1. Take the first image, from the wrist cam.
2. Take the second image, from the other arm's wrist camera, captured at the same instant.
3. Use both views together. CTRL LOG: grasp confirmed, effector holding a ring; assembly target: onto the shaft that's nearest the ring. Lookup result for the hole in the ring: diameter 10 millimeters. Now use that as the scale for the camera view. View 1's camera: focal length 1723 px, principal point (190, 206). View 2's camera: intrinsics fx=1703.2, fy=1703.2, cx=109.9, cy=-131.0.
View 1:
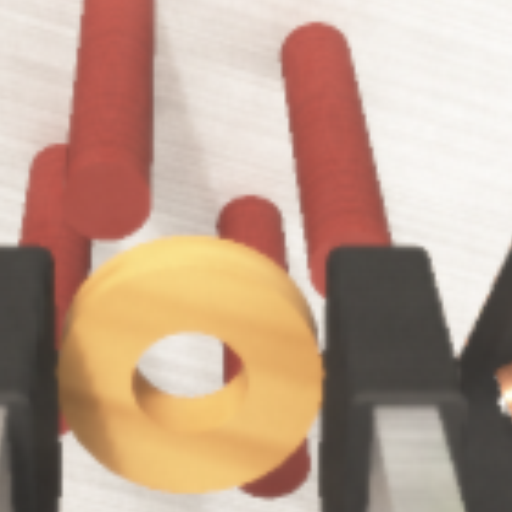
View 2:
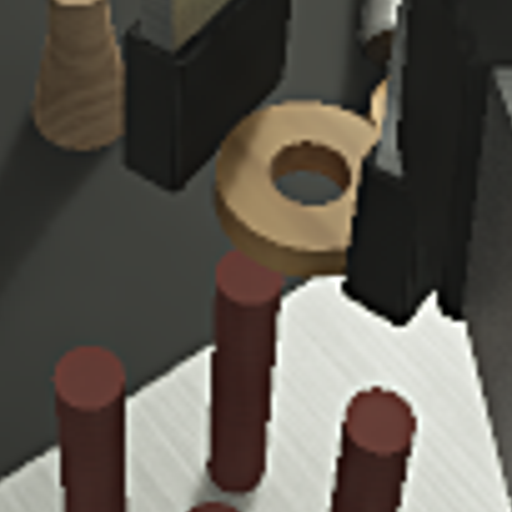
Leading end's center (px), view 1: (190, 348)
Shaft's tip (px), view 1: (106, 202)
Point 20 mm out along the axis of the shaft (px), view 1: (99, 312)
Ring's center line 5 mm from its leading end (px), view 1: (190, 379)
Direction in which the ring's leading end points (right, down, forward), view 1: [0.00, -0.45, 0.89]
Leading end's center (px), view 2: (306, 203)
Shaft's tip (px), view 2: (249, 275)
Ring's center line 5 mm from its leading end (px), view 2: (309, 176)
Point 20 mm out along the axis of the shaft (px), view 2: (255, 184)
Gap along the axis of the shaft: 24.1 mm
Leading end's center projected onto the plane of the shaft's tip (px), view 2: (295, 312)
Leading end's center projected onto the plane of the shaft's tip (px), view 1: (187, 212)
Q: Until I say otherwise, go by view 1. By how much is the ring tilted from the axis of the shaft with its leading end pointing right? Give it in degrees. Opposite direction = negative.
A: 0.7
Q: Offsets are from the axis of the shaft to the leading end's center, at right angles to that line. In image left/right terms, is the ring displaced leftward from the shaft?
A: No
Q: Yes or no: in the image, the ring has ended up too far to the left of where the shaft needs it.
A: No
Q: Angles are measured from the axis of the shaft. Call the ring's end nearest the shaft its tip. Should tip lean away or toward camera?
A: toward
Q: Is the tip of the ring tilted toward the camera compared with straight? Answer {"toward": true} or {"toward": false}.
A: {"toward": false}
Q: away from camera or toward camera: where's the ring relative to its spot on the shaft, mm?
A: away from camera, 1.0 mm
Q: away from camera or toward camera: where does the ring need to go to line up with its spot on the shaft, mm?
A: toward camera, 1.0 mm
